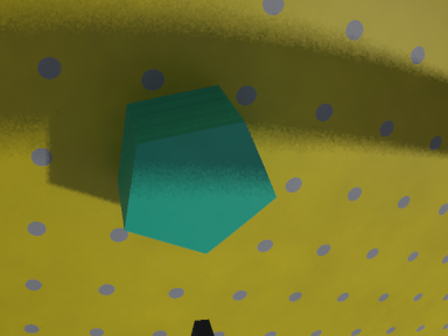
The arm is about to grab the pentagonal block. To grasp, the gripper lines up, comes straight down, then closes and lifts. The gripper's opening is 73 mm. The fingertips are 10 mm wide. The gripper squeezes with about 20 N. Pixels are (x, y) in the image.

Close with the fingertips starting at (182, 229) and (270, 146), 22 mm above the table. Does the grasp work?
Yes
